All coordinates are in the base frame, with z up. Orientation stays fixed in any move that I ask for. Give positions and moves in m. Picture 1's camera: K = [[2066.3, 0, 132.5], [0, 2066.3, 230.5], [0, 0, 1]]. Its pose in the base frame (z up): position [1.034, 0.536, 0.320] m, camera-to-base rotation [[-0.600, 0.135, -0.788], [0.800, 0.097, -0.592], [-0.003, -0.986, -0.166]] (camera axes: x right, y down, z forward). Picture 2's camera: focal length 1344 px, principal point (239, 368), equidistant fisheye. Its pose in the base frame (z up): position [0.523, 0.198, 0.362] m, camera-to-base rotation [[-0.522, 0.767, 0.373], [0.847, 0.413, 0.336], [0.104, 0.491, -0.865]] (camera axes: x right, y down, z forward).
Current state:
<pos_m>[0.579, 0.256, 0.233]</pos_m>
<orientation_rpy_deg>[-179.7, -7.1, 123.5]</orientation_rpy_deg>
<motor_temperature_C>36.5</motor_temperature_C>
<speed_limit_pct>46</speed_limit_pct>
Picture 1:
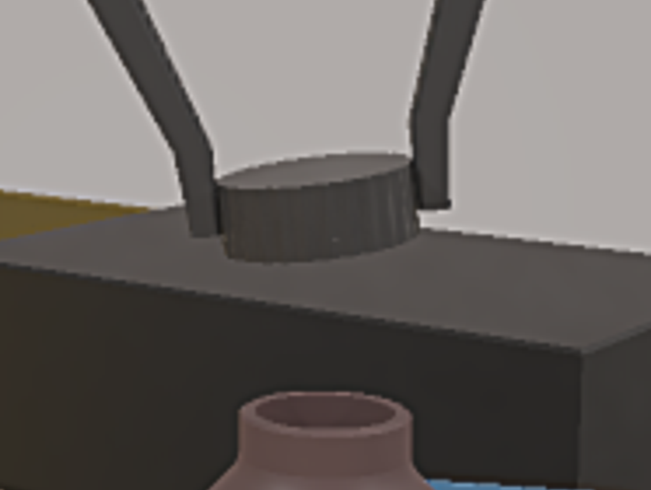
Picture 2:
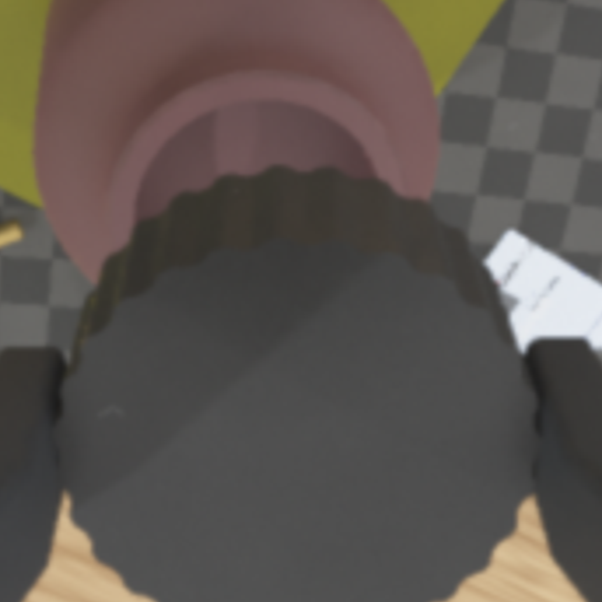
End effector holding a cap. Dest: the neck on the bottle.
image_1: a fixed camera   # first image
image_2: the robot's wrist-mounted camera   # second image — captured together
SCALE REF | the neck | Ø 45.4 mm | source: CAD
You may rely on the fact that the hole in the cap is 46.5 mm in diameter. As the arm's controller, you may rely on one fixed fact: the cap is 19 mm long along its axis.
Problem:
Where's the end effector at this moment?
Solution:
[0.579, 0.256, 0.233]
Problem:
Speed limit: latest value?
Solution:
46%
